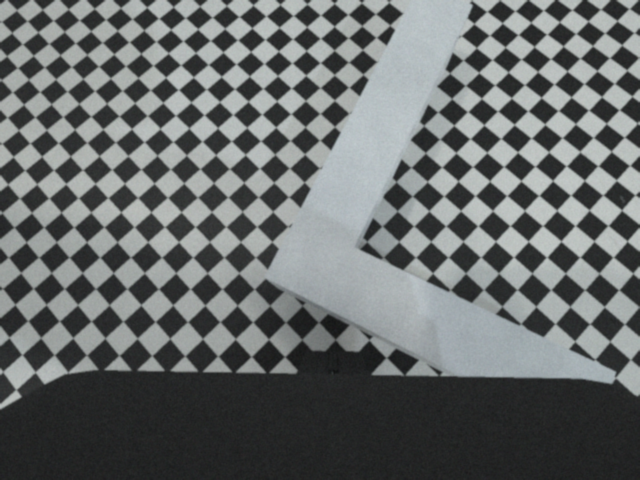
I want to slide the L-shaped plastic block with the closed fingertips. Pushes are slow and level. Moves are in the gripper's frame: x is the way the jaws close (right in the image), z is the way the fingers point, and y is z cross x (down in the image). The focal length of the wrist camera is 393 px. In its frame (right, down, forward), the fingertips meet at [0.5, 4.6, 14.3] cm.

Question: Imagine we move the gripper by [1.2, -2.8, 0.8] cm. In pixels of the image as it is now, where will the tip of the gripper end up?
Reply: [366, 287]

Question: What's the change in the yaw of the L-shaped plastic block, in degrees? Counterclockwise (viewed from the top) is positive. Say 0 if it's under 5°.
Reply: 0
